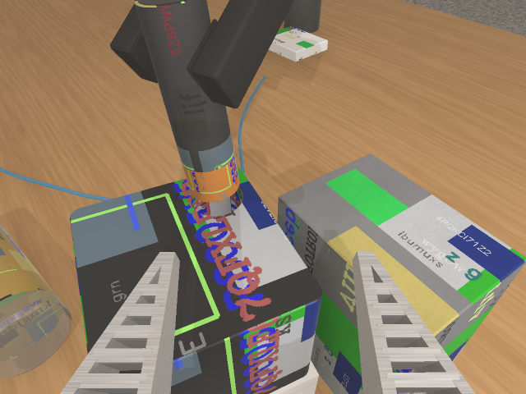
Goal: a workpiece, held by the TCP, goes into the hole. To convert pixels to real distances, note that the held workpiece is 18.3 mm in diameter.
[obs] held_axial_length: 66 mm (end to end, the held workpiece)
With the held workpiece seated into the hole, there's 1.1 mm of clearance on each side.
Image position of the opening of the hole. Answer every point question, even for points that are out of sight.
[216, 197]
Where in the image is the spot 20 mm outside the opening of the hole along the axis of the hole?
[211, 155]
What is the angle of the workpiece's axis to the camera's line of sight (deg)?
51°
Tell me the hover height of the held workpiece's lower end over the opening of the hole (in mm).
7 mm
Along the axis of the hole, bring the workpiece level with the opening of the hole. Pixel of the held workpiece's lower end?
[216, 200]
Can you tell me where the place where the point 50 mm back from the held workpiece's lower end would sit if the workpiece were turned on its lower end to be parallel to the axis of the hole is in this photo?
[199, 52]
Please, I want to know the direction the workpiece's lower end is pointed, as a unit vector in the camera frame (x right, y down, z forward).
[0.10, 0.74, 0.67]
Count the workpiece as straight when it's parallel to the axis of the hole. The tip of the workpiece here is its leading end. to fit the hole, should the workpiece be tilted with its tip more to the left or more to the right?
left
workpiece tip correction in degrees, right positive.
-5
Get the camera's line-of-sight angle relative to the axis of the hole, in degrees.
48°
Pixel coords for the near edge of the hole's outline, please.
[218, 215]
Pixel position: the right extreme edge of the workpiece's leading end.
[239, 181]
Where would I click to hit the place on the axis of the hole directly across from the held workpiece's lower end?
[214, 182]
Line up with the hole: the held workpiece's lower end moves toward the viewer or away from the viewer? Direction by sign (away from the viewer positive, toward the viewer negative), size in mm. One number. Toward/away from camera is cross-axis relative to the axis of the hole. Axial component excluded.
2
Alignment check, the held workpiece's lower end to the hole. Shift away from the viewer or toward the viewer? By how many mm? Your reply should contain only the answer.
away, 2 mm
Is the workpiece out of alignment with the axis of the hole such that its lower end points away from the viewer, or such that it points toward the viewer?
toward
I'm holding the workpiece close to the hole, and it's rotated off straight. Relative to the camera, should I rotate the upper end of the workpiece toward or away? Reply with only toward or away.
toward
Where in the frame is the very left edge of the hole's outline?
[189, 200]
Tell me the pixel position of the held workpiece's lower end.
[215, 186]
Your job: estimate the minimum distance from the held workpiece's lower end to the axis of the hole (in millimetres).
2 mm
